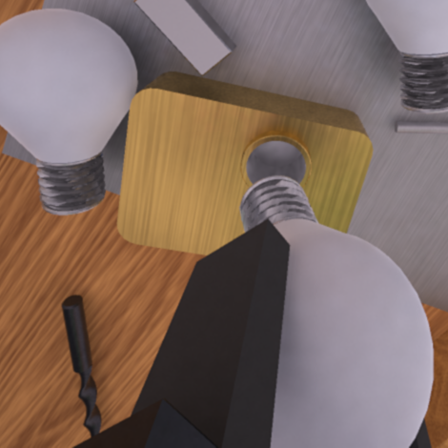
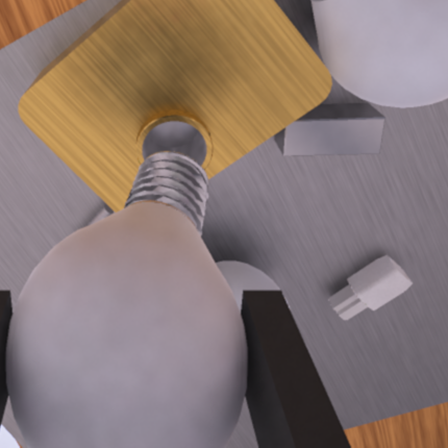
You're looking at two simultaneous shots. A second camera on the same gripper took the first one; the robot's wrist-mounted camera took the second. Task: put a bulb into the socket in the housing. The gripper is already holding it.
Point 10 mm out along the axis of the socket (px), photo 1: x=275, y=179

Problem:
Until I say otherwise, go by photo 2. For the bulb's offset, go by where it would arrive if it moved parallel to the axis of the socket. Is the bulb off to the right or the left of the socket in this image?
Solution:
The left
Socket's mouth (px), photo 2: x=174, y=150
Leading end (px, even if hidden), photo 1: x=272, y=201

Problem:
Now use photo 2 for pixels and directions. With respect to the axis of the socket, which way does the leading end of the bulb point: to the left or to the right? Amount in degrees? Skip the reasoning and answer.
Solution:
Right, 14°
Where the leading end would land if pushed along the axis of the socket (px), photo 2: x=171, y=146
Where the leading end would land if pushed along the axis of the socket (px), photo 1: x=274, y=172
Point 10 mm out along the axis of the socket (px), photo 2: x=175, y=163

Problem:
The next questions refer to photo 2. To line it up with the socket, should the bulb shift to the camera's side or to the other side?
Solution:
the other side
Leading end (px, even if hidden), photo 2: x=173, y=178
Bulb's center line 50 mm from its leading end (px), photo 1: x=311, y=313

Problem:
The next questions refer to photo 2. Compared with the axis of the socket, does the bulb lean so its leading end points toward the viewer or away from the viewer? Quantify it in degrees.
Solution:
Toward, 7°

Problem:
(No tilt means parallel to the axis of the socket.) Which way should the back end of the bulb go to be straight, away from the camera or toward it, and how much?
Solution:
Toward the camera, 7 degrees.
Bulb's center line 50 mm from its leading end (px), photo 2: x=136, y=307
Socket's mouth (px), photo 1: x=276, y=168
